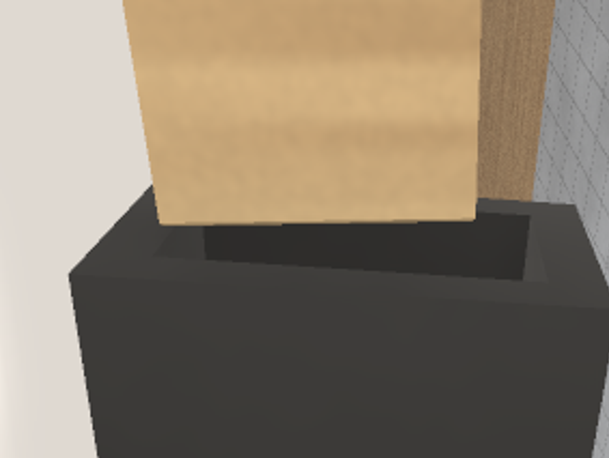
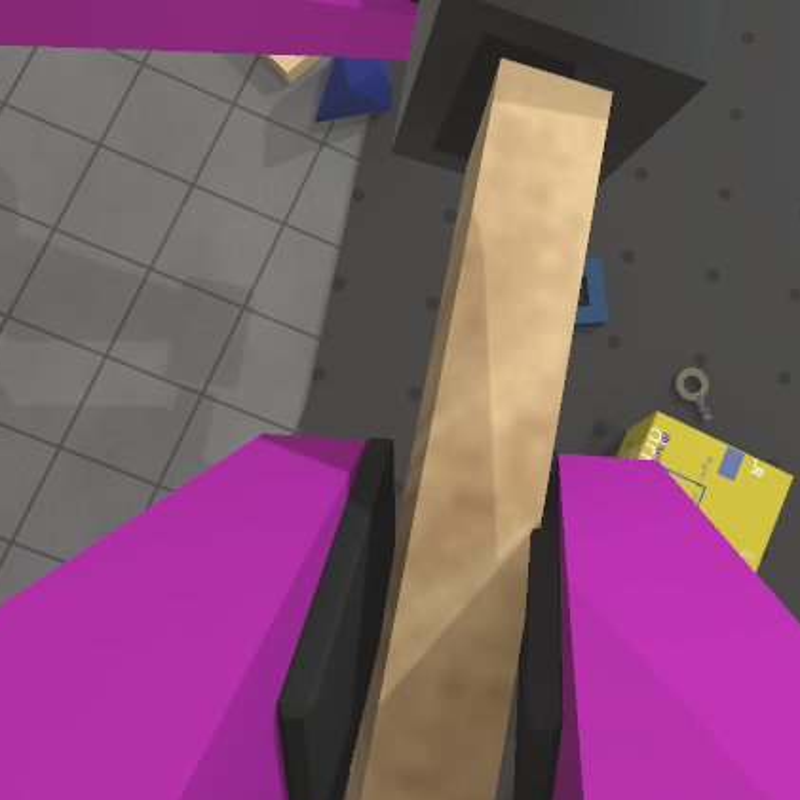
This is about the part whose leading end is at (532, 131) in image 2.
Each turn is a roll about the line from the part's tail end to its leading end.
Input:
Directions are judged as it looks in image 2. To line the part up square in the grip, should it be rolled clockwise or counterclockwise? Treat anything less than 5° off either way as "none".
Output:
counterclockwise
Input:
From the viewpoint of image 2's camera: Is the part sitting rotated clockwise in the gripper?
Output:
yes
